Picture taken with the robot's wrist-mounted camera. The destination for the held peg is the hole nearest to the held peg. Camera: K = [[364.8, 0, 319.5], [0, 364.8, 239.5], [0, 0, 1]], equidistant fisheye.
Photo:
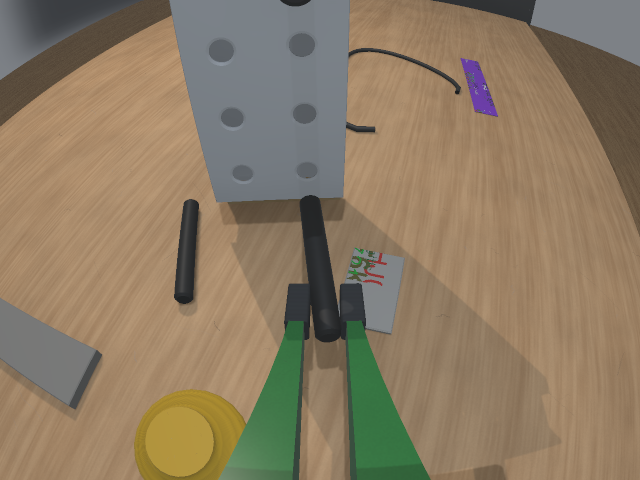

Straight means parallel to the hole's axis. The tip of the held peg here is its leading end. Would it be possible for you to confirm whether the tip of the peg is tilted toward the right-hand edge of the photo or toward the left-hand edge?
It is tilted toward the left-hand edge.
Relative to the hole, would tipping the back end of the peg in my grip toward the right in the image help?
No
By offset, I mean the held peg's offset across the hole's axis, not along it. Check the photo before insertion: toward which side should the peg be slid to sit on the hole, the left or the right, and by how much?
The left, 1.0 mm
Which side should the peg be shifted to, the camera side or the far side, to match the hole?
The camera side, 3.7 mm.
